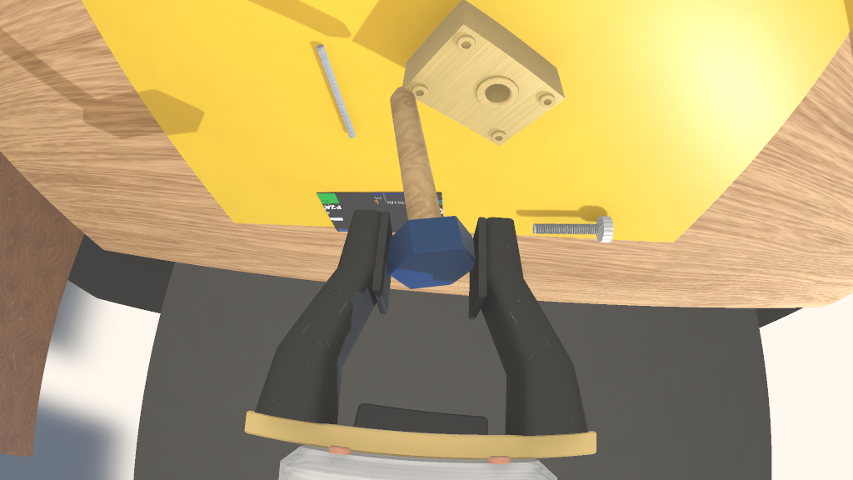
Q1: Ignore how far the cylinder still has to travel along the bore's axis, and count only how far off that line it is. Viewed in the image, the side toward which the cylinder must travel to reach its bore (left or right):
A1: Right

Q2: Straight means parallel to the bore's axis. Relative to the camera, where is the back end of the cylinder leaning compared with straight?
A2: Toward the camera

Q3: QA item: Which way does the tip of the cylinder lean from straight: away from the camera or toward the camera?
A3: The tip leans 3° away from the camera.

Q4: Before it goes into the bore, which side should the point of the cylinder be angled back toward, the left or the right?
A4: It should be angled back toward the right.

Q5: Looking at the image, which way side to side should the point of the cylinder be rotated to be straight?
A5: Right
